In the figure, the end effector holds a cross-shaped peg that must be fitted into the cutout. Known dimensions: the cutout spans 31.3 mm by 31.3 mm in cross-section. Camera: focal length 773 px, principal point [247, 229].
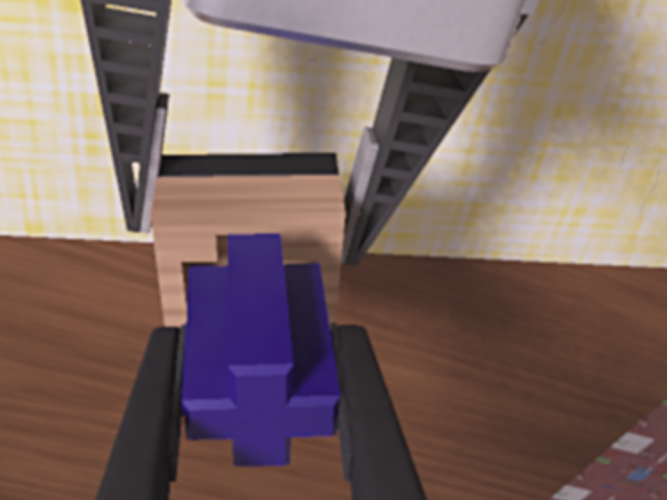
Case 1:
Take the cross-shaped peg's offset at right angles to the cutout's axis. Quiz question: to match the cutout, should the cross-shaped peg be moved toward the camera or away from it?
Away from it

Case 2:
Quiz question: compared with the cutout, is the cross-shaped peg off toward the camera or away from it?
Toward it

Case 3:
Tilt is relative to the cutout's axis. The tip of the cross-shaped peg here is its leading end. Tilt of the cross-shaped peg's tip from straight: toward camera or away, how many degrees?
Away, 3°

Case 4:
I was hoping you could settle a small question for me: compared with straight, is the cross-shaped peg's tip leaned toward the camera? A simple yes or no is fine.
No

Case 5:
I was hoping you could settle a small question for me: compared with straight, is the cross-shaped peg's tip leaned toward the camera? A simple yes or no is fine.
No

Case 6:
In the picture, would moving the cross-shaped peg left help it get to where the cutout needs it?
Yes

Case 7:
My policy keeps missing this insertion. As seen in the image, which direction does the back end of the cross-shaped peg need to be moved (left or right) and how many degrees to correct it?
Left, 2 degrees

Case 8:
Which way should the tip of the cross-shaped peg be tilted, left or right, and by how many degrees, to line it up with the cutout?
Right, 2 degrees

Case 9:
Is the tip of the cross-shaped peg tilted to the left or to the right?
The tip is tilted to the left.
